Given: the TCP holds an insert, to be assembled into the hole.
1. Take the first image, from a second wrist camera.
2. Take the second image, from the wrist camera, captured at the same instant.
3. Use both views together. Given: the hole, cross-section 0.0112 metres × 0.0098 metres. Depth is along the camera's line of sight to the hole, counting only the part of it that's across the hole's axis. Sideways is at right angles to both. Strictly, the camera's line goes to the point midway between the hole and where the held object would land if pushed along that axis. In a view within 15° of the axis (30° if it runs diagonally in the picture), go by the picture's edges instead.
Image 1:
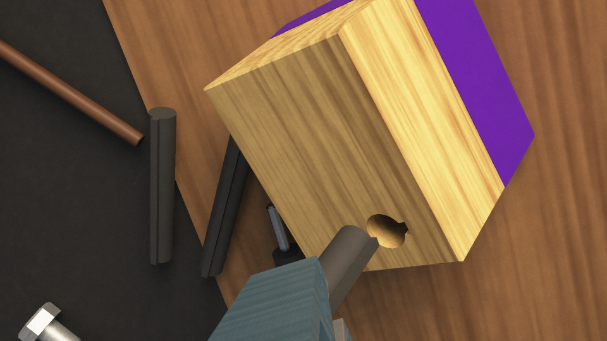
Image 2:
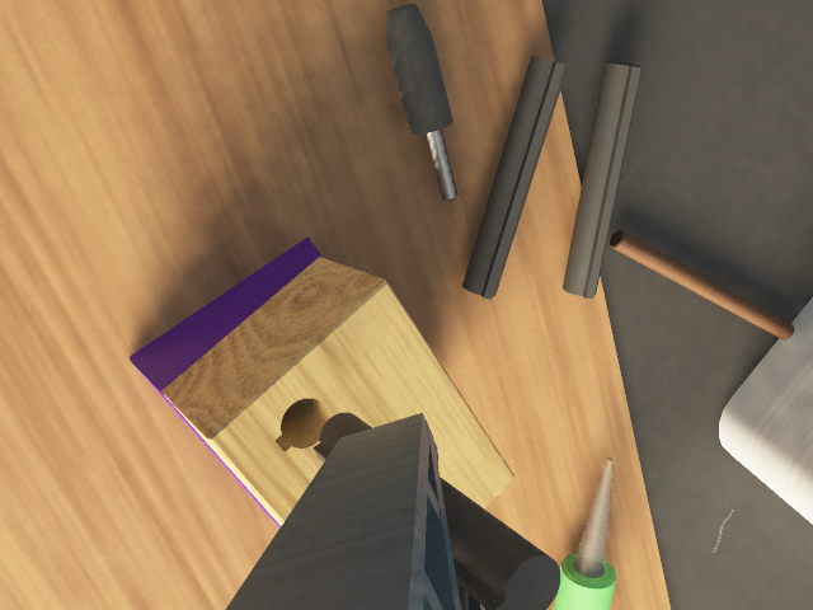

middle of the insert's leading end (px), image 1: (355, 240)
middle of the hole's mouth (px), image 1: (385, 231)
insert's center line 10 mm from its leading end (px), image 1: (335, 268)
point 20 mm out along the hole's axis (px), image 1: (344, 287)
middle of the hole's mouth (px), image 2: (305, 423)
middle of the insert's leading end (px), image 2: (341, 435)
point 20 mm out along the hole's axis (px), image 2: (354, 460)
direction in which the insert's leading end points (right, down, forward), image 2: [-0.49, -0.21, 0.85]
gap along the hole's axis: 0.7 cm
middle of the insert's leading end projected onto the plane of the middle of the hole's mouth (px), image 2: (325, 423)
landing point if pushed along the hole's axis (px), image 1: (369, 222)
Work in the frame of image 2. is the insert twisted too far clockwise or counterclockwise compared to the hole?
clockwise
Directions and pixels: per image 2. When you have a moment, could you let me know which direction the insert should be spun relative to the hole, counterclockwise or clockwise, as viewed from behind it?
Counterclockwise
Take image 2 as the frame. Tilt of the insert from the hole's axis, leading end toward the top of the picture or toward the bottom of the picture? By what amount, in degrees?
up, 1 degree
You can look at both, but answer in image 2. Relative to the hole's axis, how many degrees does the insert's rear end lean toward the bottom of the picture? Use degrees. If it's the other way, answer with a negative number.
1
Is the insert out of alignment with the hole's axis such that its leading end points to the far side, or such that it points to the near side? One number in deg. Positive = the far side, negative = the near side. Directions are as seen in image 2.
1
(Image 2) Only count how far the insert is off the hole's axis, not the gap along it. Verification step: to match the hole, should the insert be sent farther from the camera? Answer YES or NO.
NO
